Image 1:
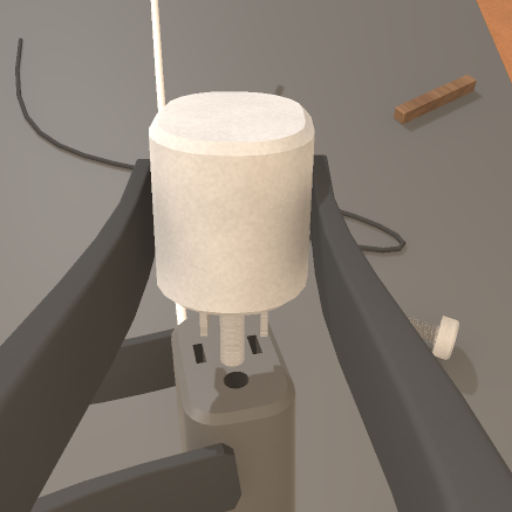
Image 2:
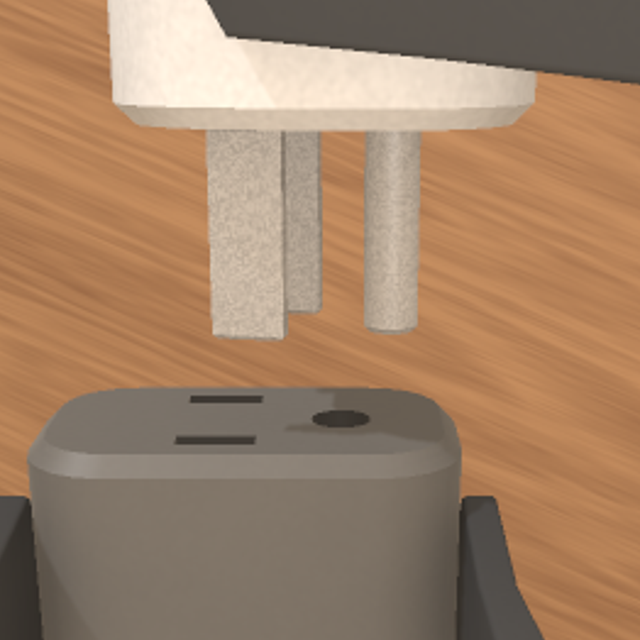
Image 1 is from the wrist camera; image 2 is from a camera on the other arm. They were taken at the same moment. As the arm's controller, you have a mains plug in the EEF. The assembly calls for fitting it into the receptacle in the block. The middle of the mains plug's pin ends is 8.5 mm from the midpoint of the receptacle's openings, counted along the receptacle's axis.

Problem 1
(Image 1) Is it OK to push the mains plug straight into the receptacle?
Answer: Not yet. Tilt the mains plug's tail end 2° to the left, pivoting on its tip. Turn it 13° anticlockwise, as seen from its tail end. Move the mains plug 1 mm to the left and 4 mm away from the viewer. Then guide it straight in.
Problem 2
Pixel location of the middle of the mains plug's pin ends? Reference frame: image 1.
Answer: (233, 343)
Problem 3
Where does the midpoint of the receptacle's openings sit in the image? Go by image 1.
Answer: (231, 362)
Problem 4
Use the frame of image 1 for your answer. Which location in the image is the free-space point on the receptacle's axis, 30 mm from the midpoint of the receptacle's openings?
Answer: (225, 242)
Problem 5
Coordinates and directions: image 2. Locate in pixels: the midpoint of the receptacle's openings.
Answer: (276, 418)
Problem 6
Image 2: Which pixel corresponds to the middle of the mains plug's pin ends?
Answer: (325, 327)
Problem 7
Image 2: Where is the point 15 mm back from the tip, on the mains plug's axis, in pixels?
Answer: (324, 153)
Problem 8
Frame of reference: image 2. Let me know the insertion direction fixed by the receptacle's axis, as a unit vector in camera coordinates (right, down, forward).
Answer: [0.00, 0.93, 0.38]
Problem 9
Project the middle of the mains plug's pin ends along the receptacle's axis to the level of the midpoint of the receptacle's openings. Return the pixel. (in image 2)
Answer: (325, 418)
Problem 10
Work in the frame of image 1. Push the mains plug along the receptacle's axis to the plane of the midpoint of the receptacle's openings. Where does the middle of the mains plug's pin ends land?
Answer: (235, 375)
